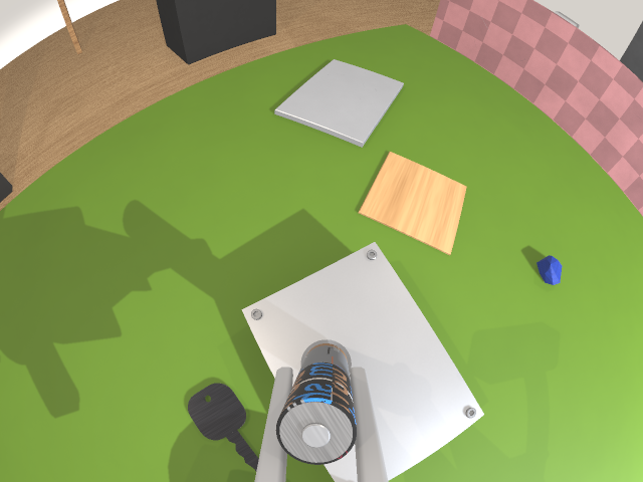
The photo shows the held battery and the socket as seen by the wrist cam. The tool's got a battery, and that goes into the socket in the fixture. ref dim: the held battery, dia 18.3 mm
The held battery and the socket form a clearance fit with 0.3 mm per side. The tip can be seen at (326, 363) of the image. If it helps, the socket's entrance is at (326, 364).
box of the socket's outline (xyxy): [304, 343, 347, 385]
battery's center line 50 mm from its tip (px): (319, 409)
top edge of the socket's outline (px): (326, 343)
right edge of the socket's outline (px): (347, 363)
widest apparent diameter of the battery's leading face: 43 px
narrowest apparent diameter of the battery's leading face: 40 px
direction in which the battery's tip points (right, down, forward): [0.05, 0.14, 0.99]
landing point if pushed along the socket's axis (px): (326, 363)
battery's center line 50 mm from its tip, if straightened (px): (325, 354)
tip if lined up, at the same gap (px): (326, 363)
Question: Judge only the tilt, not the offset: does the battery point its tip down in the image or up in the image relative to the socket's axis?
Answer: up
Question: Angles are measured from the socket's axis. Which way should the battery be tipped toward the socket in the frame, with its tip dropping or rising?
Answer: dropping
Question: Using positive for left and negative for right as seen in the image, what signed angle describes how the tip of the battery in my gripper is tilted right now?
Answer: -2°
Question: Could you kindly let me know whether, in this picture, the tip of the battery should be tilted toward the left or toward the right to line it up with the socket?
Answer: The tip should be tilted toward the left.
